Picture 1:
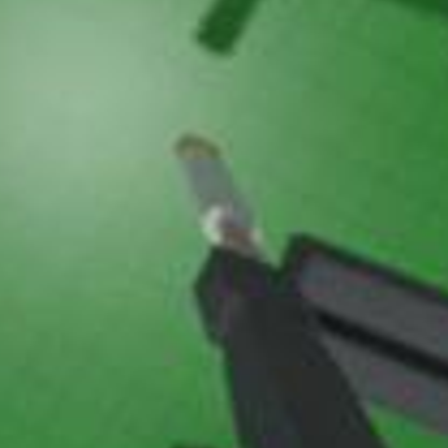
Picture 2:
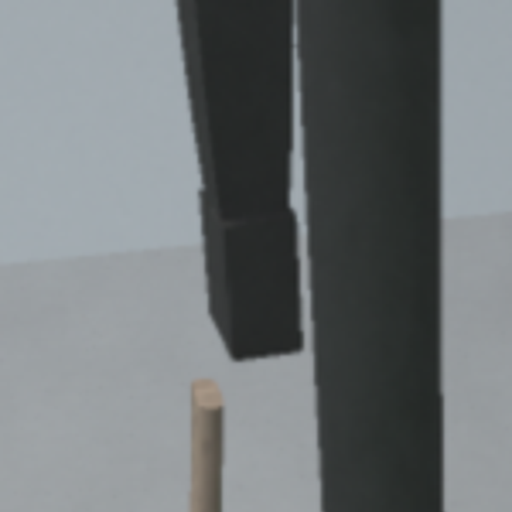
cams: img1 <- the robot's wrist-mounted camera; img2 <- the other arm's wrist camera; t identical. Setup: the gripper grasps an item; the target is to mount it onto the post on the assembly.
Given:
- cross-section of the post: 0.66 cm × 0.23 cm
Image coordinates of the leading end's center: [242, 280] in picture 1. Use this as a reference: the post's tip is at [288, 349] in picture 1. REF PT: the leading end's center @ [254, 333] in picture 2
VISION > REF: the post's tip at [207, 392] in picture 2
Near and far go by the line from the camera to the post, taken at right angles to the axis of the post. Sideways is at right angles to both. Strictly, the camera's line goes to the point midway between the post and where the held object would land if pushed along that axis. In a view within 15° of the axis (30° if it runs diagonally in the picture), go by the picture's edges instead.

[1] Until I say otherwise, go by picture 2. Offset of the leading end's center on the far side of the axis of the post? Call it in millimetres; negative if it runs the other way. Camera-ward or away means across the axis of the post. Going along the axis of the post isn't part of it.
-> 10
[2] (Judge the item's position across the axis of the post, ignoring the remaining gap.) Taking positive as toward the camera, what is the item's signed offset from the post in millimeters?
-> -10 mm
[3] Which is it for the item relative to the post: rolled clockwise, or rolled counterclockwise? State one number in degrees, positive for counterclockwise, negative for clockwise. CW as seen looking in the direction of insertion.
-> 4
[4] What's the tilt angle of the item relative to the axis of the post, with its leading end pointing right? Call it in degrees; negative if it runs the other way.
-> 5
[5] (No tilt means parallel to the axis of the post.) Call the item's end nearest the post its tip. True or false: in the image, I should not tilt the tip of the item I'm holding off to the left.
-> False
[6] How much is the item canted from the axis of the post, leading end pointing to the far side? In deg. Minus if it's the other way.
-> 7
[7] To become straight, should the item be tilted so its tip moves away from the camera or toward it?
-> It should be tilted so its tip moves toward the camera.
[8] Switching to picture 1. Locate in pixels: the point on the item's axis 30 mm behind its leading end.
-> [295, 410]
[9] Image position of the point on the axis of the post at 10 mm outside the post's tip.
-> [302, 378]
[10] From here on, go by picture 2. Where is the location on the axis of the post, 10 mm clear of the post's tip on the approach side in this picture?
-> [209, 287]
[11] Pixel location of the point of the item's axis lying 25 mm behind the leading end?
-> [237, 81]
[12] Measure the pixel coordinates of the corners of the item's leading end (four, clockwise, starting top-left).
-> [208, 314], [274, 304], [305, 353], [232, 364]
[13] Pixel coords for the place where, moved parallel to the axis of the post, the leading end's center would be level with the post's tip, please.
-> [253, 353]
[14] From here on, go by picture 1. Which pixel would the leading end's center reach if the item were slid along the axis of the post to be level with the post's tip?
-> [240, 275]
